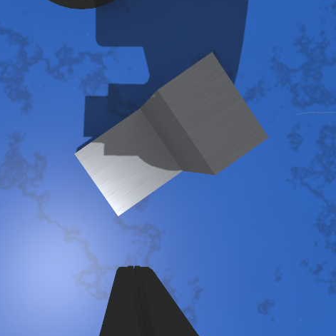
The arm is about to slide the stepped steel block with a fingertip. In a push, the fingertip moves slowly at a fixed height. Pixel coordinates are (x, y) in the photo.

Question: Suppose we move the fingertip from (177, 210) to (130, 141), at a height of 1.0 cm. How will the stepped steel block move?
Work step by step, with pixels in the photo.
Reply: In the photo, it goes mostly up.
The center of mass is at (176, 131). Projected to the push's height, it's at (169, 134).
The push's line passes left of the center of mass.
Pushing up, left of the center of mass, turns it clockwise.
Answer: It slides, and turns clockwise by about 45° (seen from above).
